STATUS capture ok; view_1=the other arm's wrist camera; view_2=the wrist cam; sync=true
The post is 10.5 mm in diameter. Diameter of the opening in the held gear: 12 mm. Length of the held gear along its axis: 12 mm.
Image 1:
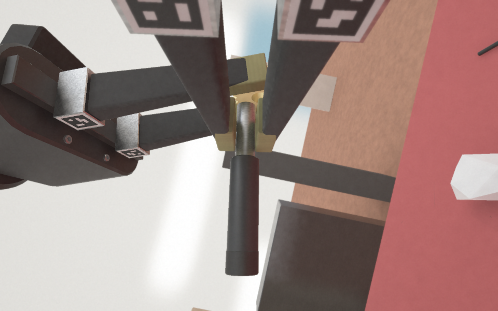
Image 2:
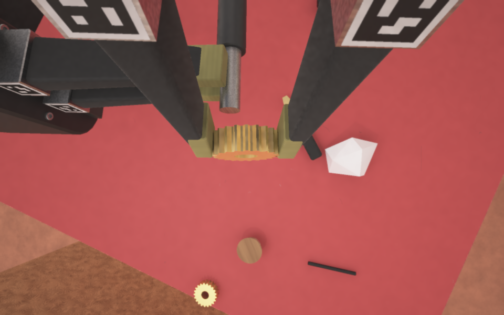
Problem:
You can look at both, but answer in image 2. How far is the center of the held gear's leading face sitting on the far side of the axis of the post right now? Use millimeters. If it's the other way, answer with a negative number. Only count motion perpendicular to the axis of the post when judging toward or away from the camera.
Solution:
7
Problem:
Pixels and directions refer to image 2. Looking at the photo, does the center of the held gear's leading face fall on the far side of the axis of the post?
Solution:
yes
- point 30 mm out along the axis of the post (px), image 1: [247, 62]
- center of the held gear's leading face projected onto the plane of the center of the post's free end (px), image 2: [245, 115]
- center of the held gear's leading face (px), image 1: [261, 98]
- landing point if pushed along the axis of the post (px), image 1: [261, 112]
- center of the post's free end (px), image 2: [229, 110]
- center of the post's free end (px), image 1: [246, 106]
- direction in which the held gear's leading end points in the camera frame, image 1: [-0.02, 0.93, -0.35]
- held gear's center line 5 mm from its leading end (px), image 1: [261, 90]
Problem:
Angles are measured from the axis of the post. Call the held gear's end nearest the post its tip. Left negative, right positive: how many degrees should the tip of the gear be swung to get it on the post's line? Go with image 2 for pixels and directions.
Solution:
1.9°
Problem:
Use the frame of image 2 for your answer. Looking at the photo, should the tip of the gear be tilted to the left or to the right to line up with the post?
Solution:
To the right.
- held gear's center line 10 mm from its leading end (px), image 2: [245, 152]
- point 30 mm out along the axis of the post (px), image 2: [228, 170]
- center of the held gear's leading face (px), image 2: [245, 133]
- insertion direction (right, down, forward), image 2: [0.01, -0.99, 0.16]
